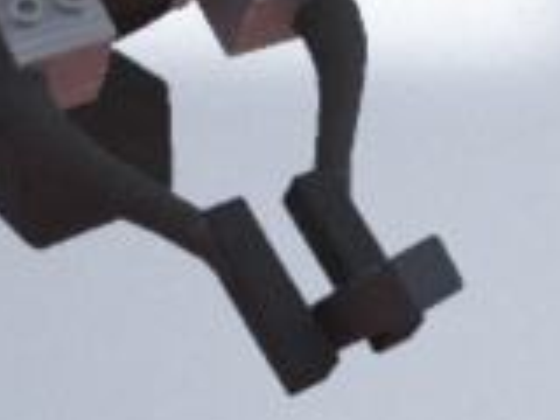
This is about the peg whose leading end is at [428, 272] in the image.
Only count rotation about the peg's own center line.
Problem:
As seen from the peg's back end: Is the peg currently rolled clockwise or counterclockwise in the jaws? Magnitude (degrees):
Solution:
clockwise, 6 degrees

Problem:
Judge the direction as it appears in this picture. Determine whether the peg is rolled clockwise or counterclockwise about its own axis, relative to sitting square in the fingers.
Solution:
counterclockwise

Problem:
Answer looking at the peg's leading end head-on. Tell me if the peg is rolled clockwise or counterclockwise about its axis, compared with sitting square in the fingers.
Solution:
counterclockwise
